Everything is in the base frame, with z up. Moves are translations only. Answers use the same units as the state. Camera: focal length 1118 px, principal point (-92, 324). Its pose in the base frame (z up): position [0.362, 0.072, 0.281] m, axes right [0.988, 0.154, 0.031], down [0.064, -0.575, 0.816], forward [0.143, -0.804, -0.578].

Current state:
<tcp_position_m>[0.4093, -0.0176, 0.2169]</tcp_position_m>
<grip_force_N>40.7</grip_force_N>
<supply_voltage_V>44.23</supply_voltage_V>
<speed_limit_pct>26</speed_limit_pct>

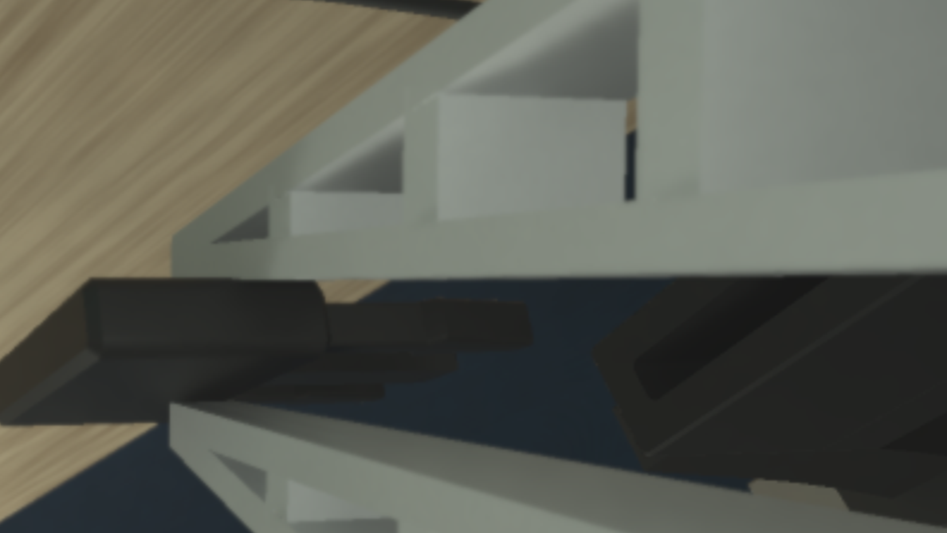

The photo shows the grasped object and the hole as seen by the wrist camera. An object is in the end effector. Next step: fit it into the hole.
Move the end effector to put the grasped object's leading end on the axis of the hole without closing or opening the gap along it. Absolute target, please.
[0.4094, -0.0069, 0.2181]
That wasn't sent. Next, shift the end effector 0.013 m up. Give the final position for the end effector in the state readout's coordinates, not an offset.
[0.4093, -0.0176, 0.2299]
